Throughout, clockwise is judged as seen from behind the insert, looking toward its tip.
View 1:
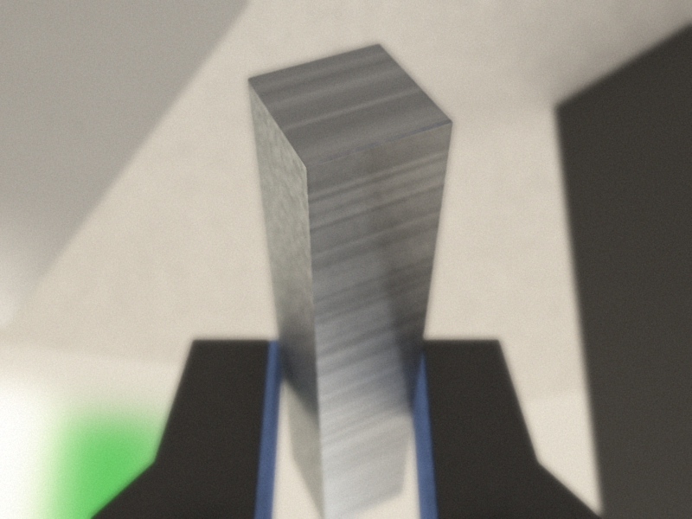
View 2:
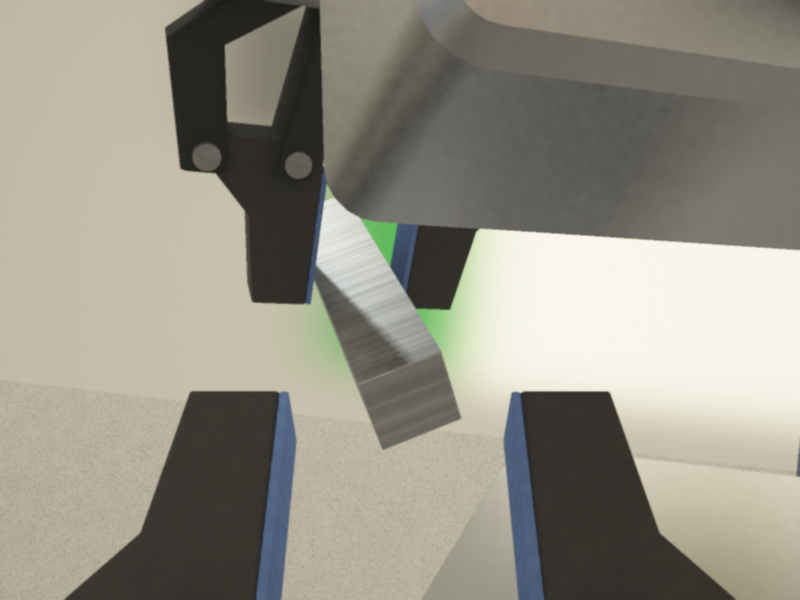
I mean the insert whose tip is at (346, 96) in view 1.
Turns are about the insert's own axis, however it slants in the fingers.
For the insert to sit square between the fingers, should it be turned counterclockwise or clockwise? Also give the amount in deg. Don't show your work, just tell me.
Counterclockwise, 26°
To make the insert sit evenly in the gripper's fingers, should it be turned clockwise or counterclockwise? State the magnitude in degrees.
Counterclockwise, 26°
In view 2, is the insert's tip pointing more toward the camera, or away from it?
Toward
